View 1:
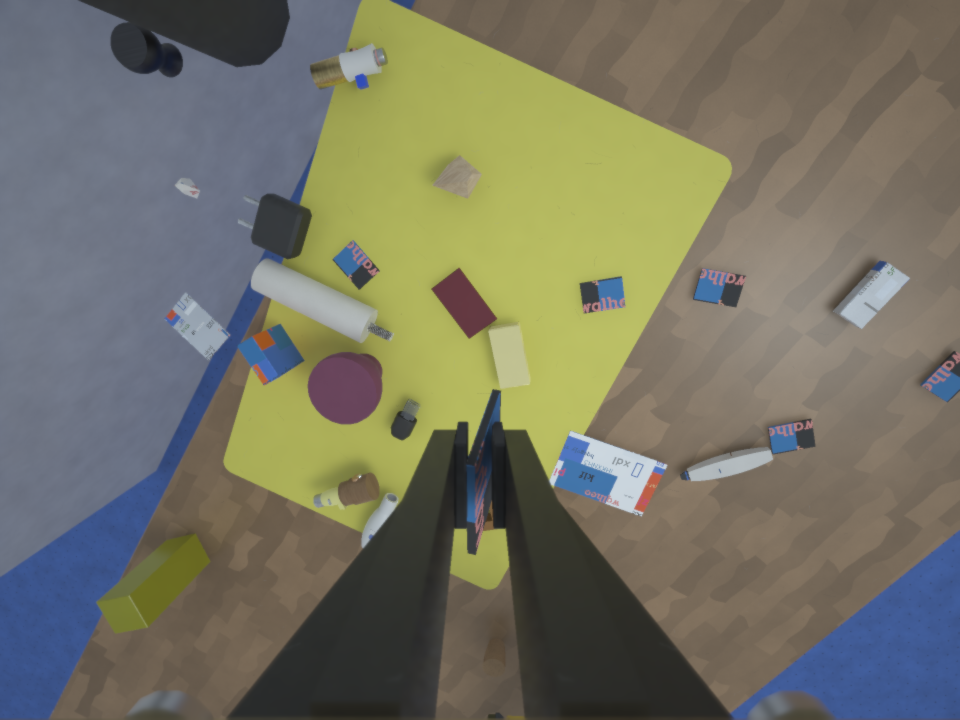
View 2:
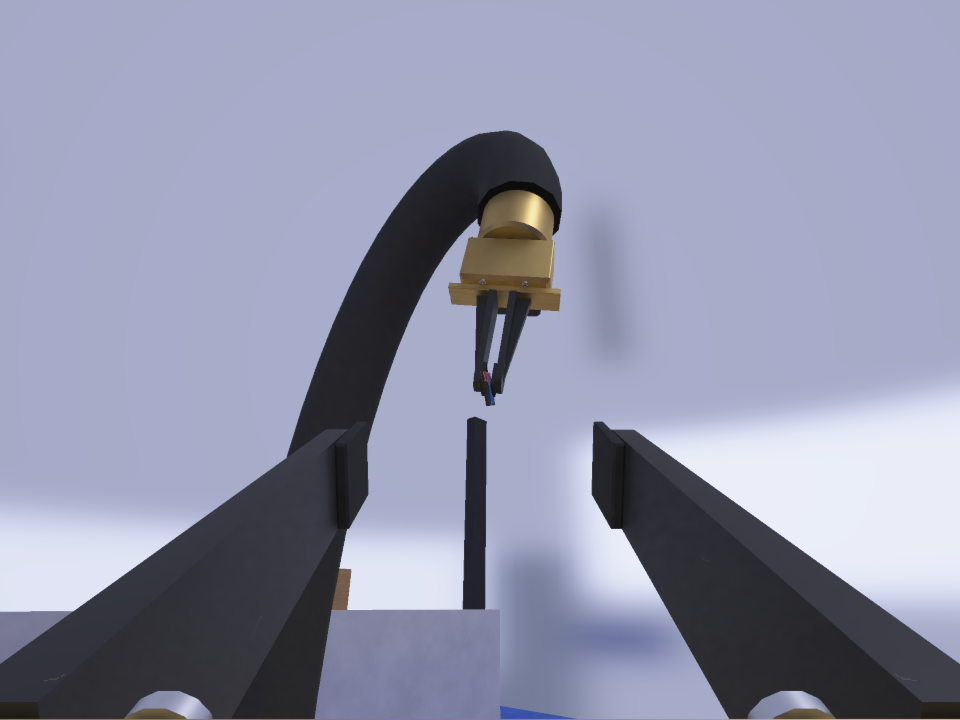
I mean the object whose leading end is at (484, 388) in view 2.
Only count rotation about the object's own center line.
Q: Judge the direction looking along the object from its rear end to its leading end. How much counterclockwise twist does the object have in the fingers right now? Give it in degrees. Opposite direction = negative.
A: -14
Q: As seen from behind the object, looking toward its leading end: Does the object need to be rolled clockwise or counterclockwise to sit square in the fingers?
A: Counterclockwise
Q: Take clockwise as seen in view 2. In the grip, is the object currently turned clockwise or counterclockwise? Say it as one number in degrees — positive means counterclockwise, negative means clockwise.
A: 14
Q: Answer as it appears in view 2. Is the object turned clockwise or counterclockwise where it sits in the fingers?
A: Counterclockwise
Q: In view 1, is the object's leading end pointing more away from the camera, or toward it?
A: Away
